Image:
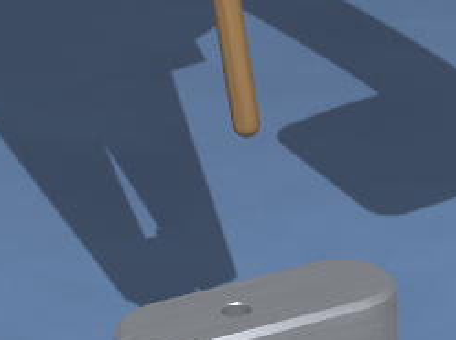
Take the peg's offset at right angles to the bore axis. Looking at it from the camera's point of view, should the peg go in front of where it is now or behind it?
front

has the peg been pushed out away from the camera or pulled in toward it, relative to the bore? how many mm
pushed out away from the camera, 20.4 mm

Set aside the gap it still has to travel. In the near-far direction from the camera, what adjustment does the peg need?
Move it nearer the camera.

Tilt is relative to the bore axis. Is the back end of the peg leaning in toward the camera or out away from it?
away

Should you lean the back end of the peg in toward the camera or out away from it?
toward

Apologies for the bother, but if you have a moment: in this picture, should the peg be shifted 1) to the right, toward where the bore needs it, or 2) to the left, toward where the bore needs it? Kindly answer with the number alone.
2

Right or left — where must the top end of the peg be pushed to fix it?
It must be pushed to the right.

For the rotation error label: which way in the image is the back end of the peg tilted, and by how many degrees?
Left, 5°

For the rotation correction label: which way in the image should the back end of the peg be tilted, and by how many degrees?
Right, 5°
